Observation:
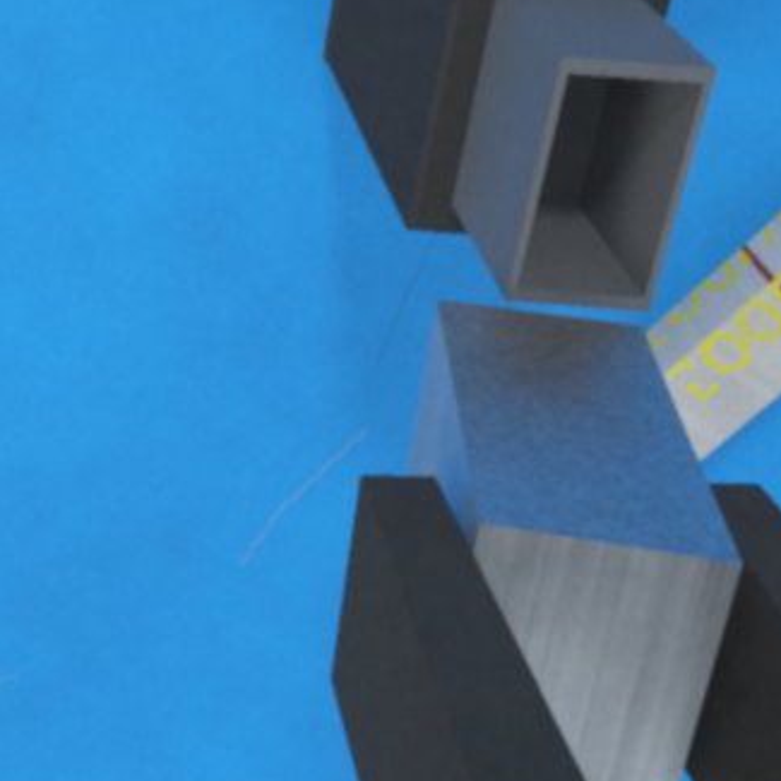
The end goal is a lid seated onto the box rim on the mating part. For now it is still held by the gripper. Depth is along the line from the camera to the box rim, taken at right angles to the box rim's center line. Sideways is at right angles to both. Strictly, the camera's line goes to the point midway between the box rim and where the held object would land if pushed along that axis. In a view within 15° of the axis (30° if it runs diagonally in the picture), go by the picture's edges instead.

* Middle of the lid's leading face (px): [510, 441]
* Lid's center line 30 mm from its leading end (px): [568, 684]
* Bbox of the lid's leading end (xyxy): [392, 297, 641, 577]
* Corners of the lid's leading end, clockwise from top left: [436, 297], [641, 323], [580, 577], [392, 546]
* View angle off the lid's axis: 37°
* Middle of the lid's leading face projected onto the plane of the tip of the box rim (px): [505, 431]
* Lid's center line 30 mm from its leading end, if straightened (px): [629, 691]
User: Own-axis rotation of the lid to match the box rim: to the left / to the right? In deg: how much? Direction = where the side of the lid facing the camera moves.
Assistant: Right, 2°
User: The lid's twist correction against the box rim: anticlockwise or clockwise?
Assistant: The twist correction is clockwise.
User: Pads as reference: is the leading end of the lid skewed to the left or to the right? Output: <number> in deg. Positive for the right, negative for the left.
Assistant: 12
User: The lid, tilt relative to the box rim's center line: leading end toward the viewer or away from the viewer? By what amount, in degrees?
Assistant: Away, 5°
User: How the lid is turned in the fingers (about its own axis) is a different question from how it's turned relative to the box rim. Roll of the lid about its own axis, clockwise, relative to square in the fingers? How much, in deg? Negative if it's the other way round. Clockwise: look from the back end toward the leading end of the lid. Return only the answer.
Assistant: 0
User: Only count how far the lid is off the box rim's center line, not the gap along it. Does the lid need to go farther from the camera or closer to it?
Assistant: Closer to the camera, by 19 mm.
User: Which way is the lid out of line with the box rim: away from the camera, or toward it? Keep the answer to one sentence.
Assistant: It is out of line away from the camera.
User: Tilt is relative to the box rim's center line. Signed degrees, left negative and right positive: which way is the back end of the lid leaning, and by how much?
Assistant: -7°
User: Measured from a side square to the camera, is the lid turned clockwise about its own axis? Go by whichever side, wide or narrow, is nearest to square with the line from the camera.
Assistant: Yes
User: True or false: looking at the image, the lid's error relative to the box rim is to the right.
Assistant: False
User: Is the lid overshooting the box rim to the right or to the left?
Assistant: left
